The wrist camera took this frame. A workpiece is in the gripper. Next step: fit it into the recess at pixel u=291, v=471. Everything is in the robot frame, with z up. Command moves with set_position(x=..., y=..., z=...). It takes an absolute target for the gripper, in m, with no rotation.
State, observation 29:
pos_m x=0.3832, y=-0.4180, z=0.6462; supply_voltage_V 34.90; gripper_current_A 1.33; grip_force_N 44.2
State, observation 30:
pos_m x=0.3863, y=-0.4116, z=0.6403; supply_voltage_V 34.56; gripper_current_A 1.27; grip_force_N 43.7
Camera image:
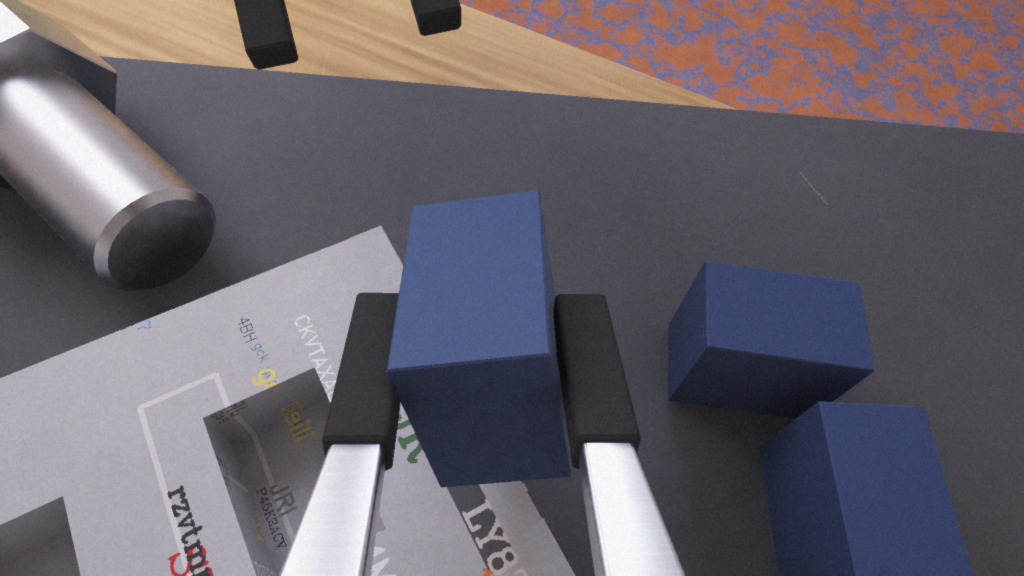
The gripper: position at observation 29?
x=0.3832, y=-0.4180, z=0.6462
